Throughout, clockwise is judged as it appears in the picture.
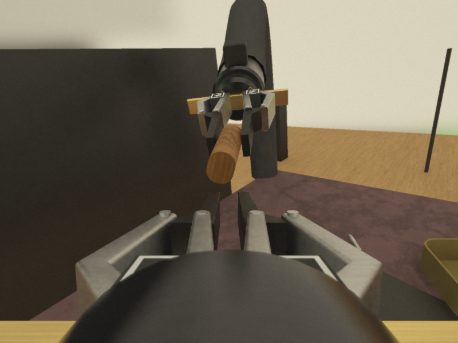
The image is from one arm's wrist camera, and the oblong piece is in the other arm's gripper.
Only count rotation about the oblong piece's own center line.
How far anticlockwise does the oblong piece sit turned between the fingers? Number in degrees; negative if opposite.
-20
